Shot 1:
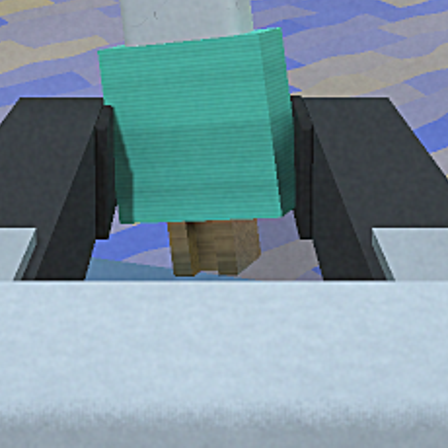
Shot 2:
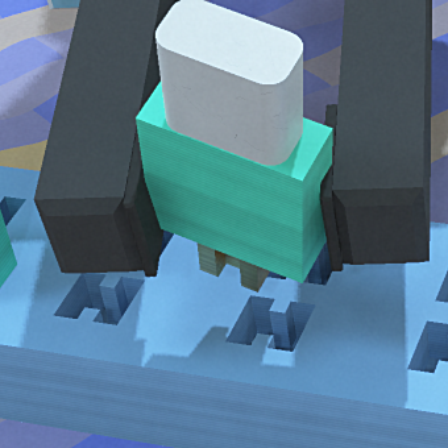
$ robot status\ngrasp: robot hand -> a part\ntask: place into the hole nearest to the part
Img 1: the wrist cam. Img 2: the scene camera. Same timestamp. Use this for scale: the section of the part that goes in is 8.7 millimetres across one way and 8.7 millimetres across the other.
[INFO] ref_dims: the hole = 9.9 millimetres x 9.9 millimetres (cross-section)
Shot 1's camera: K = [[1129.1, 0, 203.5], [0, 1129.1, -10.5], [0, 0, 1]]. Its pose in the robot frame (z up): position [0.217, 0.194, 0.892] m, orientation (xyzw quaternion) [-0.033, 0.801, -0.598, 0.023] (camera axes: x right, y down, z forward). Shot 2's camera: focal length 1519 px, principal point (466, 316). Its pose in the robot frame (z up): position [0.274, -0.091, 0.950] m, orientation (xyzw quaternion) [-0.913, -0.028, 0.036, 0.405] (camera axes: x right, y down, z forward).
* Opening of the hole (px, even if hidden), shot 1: (196, 321)
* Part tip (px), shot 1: (218, 267)
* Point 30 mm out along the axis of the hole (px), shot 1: (196, 110)
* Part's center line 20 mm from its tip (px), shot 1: (198, 111)
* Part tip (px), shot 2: (243, 258)
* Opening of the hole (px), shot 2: (271, 323)
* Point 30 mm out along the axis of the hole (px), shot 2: (240, 148)
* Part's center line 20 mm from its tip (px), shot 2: (237, 170)
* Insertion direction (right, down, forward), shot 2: [0.04, 0.74, 0.67]
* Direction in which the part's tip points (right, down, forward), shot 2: [-0.09, 0.53, 0.85]
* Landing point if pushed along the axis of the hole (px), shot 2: (252, 310)
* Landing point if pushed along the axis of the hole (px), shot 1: (217, 332)
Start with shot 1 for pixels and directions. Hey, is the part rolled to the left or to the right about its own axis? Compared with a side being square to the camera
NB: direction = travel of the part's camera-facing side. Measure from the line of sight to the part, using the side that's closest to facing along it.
Left
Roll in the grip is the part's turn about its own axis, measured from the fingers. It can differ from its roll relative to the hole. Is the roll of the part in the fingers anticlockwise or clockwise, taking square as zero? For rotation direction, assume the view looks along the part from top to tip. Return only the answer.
Clockwise
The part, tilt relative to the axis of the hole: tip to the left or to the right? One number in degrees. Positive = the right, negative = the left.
8
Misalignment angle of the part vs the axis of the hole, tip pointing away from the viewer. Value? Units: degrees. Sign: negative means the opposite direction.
-16
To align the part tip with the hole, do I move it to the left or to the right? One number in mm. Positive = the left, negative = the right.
2.9
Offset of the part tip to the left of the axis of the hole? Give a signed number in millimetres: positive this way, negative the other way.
-2.9
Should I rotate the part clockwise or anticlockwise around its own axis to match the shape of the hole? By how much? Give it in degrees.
Anticlockwise, 7°
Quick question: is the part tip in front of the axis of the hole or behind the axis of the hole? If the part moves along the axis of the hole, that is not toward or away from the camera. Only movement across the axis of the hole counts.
In front
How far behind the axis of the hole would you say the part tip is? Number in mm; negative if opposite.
-2.7
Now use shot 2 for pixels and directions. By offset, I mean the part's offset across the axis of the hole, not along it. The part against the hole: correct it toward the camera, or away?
toward the camera
